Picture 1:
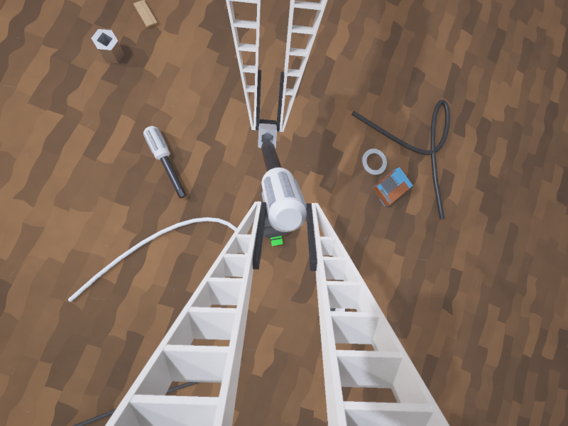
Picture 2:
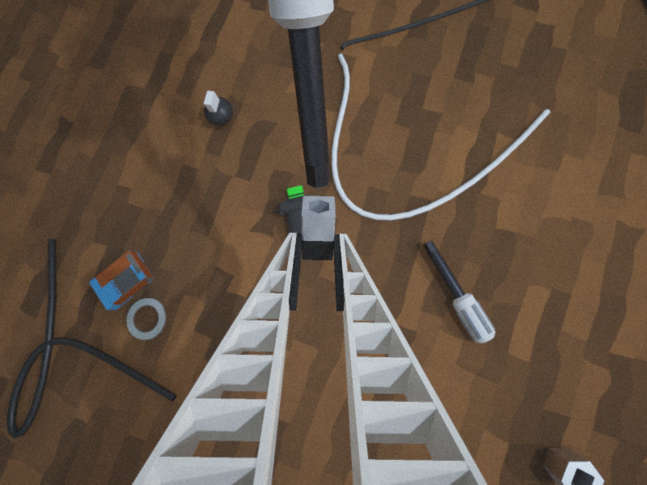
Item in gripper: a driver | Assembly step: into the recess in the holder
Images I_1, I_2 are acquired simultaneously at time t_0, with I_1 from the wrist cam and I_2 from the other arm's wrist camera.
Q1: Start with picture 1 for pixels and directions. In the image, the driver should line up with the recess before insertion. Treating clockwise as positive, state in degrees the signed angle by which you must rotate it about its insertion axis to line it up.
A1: -12.3°
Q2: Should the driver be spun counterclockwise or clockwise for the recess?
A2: Counterclockwise
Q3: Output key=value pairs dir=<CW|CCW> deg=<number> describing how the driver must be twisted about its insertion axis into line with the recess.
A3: dir=CCW deg=12.3
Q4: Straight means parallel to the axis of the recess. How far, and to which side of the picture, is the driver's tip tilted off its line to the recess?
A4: 6.0° to the left
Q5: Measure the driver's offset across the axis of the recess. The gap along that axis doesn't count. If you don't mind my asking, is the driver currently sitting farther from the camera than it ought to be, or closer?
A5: farther
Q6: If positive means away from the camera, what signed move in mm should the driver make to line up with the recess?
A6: -2 mm
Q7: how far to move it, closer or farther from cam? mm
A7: closer, 2 mm
